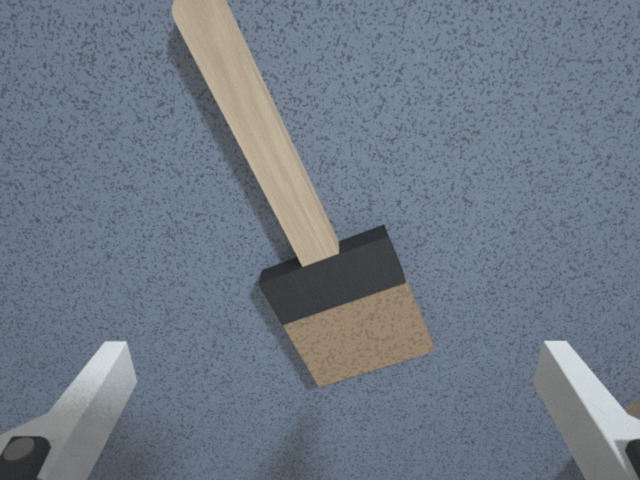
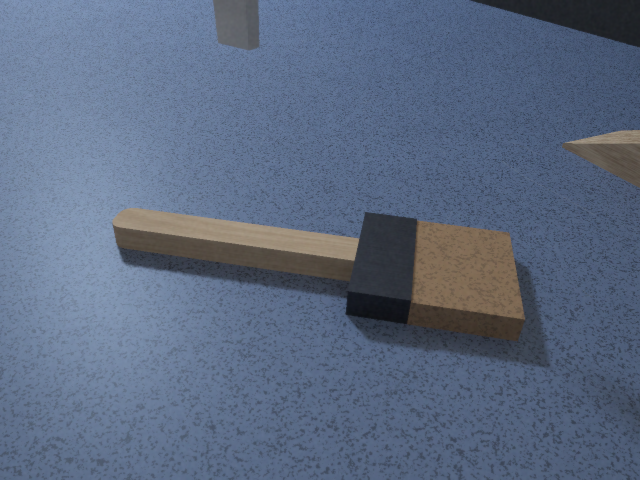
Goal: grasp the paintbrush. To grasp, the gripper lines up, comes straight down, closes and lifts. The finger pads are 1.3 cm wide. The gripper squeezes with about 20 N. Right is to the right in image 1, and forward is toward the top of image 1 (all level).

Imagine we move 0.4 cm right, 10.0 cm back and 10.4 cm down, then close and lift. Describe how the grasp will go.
It slips out as the fingers close.

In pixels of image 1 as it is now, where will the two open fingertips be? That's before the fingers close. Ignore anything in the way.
(247, 370) and (427, 371)
